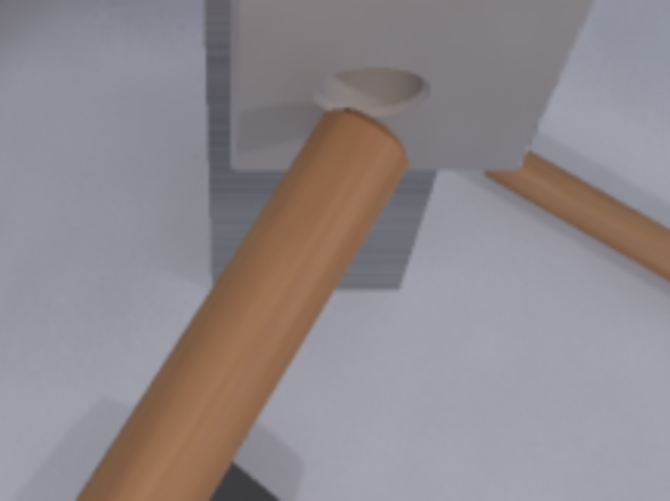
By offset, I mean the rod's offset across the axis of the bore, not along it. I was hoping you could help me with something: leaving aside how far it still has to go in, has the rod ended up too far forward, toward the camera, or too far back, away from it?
back
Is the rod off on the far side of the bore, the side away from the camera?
Yes
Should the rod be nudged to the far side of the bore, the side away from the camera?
No
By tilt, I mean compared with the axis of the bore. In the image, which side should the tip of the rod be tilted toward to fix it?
Left
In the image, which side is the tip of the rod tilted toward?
Right
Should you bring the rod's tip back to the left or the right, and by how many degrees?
The left, 33°
